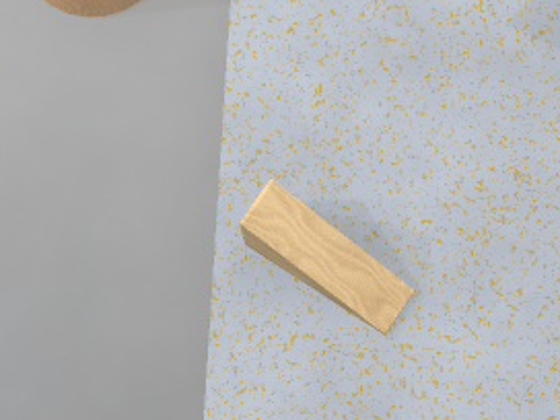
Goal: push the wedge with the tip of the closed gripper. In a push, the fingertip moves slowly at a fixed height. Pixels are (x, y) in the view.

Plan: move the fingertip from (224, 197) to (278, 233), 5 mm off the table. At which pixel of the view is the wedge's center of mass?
(308, 248)

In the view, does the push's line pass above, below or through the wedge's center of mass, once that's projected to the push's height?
Through it

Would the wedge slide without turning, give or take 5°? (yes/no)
yes
